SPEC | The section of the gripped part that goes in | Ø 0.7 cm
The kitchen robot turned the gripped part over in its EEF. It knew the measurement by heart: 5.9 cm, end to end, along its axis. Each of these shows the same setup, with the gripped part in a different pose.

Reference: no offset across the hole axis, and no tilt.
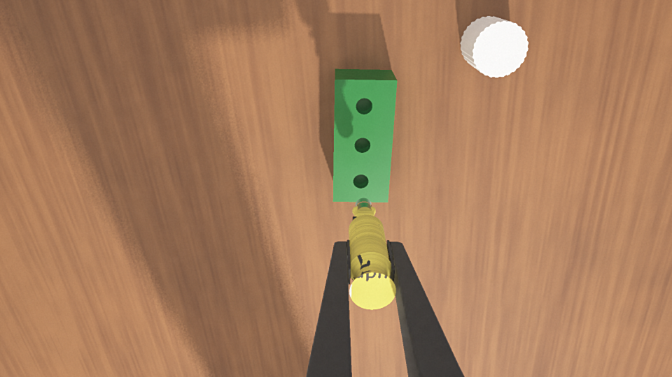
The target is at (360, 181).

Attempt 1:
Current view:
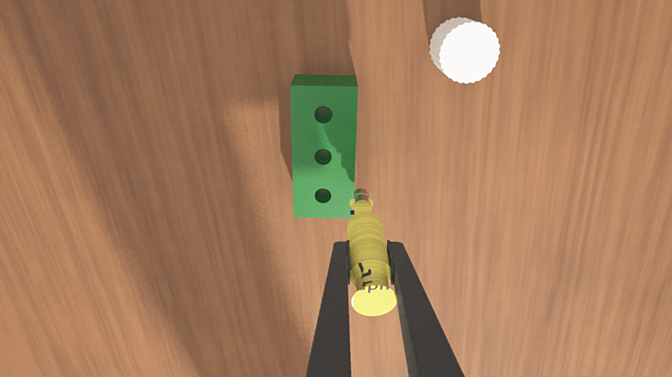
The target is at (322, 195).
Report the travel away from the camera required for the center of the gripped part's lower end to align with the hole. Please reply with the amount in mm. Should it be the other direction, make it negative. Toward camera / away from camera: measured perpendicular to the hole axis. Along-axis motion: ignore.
3.4
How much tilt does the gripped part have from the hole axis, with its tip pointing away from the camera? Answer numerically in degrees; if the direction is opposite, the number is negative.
-10
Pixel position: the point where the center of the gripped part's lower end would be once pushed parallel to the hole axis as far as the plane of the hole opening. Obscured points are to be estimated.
(359, 188)
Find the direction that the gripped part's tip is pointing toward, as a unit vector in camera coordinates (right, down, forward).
[-0.03, -0.58, 0.81]

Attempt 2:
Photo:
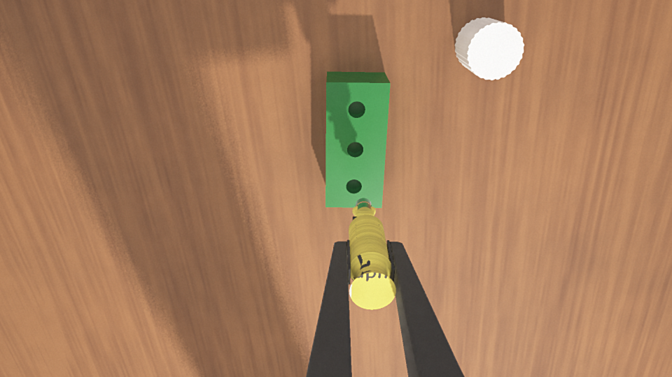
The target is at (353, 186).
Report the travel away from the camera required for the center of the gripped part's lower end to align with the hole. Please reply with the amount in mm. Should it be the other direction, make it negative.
-0.5
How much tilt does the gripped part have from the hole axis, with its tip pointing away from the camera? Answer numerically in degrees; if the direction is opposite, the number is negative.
0
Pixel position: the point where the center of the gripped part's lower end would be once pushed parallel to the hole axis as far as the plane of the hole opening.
(361, 186)
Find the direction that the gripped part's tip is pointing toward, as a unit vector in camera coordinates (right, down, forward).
[0.00, -0.44, 0.90]
